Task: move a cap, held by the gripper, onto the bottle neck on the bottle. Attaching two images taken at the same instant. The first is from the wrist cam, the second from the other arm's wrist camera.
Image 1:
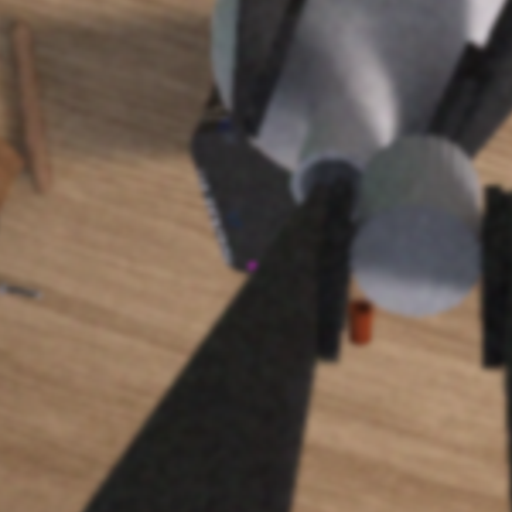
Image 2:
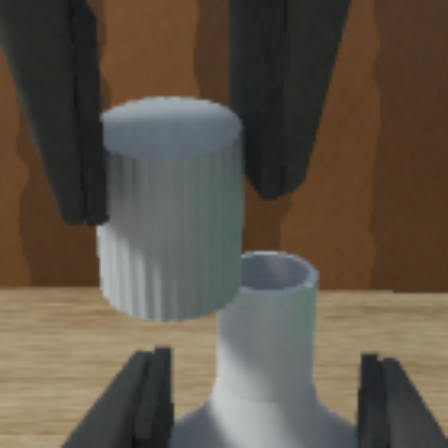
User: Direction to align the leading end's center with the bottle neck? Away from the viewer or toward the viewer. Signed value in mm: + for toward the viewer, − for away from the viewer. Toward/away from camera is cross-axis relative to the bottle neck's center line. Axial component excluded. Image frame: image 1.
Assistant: -3

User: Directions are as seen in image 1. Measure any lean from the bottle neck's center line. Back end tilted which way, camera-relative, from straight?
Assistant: Toward the camera.
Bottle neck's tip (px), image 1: (334, 188)
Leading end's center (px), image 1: (420, 187)
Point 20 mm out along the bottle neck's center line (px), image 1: (313, 277)
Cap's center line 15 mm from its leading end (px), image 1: (417, 243)
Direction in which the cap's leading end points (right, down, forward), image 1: [0.04, -0.50, 0.86]
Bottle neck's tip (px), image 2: (267, 271)
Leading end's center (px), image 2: (171, 282)
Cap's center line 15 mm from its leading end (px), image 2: (167, 164)
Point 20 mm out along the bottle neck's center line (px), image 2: (270, 109)
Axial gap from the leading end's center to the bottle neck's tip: 1 mm
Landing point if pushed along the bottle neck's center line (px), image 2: (172, 289)
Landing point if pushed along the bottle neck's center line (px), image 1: (420, 183)

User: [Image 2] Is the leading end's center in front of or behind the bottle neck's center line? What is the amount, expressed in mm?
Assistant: In front, 5 mm

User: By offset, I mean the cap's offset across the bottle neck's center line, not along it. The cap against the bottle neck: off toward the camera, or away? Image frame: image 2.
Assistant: toward the camera
